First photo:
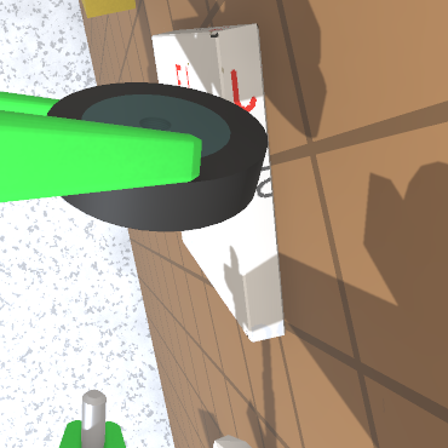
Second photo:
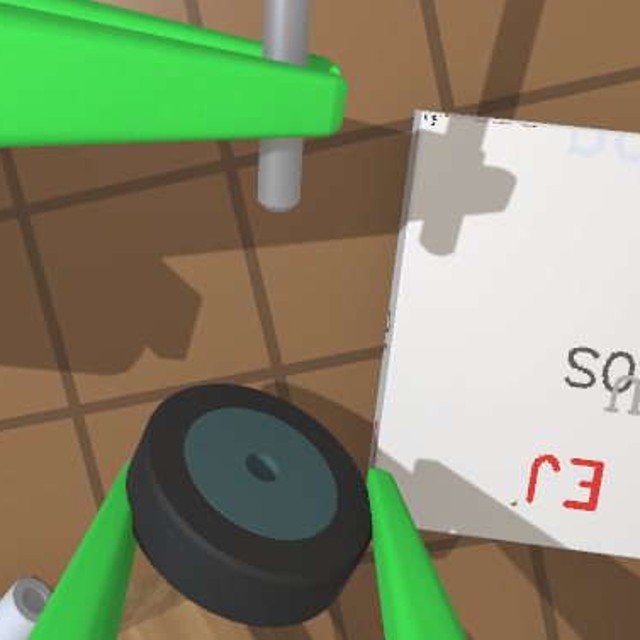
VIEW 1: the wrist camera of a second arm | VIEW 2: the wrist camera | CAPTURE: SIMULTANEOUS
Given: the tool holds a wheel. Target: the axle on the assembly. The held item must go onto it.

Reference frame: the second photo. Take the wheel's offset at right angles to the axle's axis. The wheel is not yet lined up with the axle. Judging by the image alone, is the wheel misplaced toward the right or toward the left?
Toward the left
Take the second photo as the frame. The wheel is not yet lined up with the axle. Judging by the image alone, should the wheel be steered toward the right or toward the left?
Toward the right
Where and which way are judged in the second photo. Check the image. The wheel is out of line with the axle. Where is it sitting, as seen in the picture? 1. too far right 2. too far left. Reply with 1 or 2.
2
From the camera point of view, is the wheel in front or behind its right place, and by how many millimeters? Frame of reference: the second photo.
Behind, 10 mm
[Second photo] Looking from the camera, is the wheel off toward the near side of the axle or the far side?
Far side
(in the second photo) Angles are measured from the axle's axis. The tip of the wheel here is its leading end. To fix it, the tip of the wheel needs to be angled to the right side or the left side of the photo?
It needs to be angled to the left side.
